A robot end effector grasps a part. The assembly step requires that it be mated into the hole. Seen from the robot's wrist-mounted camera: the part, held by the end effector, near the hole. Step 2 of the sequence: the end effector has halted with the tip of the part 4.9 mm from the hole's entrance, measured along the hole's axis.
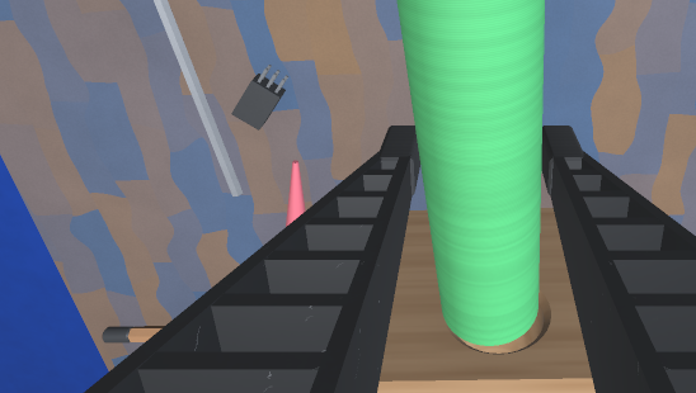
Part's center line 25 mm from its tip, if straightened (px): (489, 237)

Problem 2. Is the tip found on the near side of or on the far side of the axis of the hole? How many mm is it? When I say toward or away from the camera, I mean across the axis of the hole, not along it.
3.5 mm to the near side

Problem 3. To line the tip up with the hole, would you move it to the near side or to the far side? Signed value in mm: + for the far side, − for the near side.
3.5
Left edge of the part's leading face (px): (449, 307)
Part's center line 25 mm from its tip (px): (486, 246)

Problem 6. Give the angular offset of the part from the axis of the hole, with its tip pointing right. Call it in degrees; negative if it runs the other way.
1.9

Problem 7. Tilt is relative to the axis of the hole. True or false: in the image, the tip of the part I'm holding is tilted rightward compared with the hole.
True

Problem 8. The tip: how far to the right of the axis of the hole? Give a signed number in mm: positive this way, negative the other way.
-2.1
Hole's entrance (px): (497, 310)
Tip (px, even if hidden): (490, 307)
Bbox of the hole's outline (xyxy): [450, 278, 544, 348]

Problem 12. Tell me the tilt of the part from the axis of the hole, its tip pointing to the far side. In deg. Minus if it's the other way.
8.3

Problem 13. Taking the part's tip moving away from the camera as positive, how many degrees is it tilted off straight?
8.3°
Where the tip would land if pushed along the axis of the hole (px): (490, 319)

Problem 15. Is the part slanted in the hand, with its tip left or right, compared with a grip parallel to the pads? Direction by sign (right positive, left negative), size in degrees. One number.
3.3
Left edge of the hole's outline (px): (450, 310)
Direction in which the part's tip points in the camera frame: [0.06, 0.81, 0.58]
